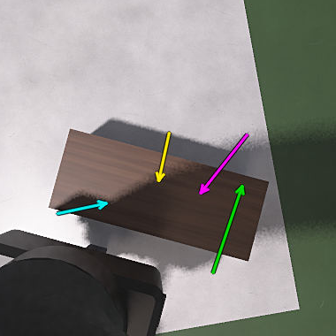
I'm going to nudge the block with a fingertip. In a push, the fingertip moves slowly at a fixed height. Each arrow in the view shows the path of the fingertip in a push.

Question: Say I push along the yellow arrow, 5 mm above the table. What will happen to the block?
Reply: It slides along with almost no turn.
